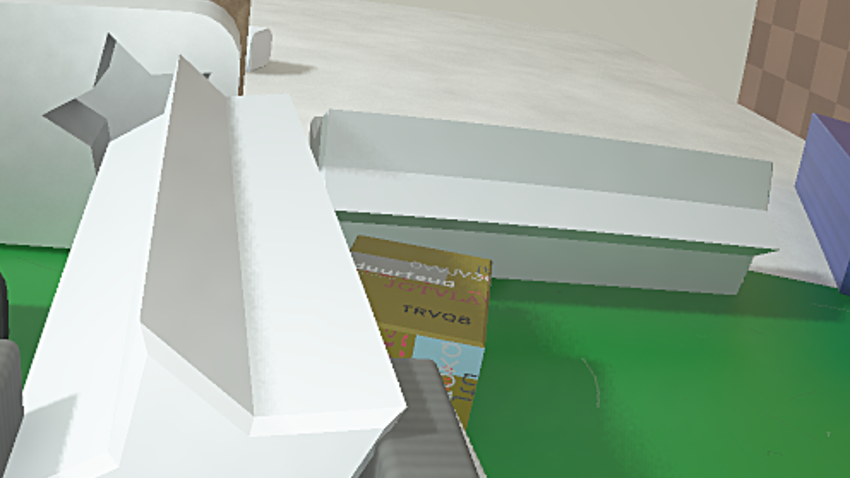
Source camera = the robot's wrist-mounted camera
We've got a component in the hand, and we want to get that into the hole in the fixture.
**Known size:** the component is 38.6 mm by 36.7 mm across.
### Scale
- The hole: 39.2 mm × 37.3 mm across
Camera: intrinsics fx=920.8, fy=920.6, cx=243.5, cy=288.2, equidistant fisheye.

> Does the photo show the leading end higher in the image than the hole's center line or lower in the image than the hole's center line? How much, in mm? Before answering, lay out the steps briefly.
Leading end at (206, 144), hole at (132, 120)
Gap along the axis ≈ 11.9 mm
Pushed straight in, it lands at (208, 129)
Its miss has a component of 9.7 px down in the image
Scale that way ≈ 4.35 px/mm
Offset = 9.7 / 4.35 = 2.2 mm
Final answer: 2.2 mm lower
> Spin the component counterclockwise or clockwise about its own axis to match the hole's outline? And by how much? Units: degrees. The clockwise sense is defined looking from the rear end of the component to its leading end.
2 degrees clockwise
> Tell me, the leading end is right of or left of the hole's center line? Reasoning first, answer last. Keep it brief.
Leading end at (206, 144), hole at (132, 120)
Gap along the axis ≈ 11.9 mm
Pushed straight in, it lands at (208, 129)
Its miss has a component of 75.9 px right
Scale that way ≈ 4.5 px/mm
Offset = 75.9 / 4.5 = 16.9 mm
Final answer: right
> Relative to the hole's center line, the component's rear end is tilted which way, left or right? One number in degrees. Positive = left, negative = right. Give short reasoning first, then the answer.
Leading end at (206, 144)
50 mm back along its center line: (206, 229)
If it were straight, that would be at (194, 228)
The difference has a component of 11.9 px right
At about 6.31 px/mm, that's 11.9 / 6.31 = 1.9 mm
Its rear end leans asin(1.9 / 50) = 2° that way, so its leading end points left
Final answer: -2
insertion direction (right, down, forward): [0.00, -0.41, 0.91]
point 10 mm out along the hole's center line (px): (127, 132)
